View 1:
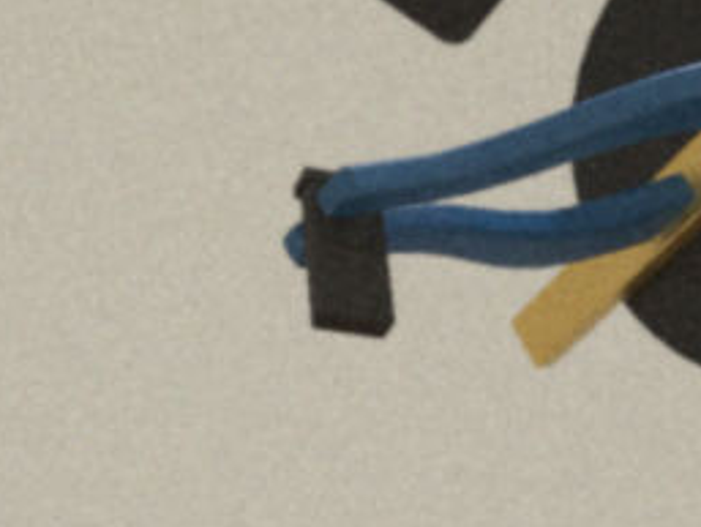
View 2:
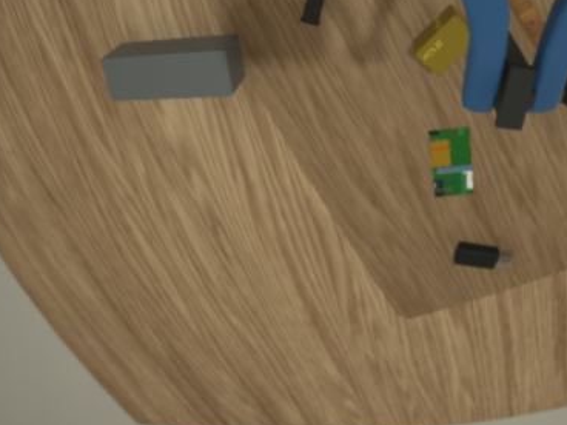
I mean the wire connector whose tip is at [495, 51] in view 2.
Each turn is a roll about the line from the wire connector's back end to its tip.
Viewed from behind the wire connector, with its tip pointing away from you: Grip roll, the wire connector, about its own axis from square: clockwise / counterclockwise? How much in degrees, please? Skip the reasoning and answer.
7 degrees clockwise
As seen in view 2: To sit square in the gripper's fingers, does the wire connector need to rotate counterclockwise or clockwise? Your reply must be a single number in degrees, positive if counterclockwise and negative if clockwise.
7
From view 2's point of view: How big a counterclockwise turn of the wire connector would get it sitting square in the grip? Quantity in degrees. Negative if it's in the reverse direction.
7
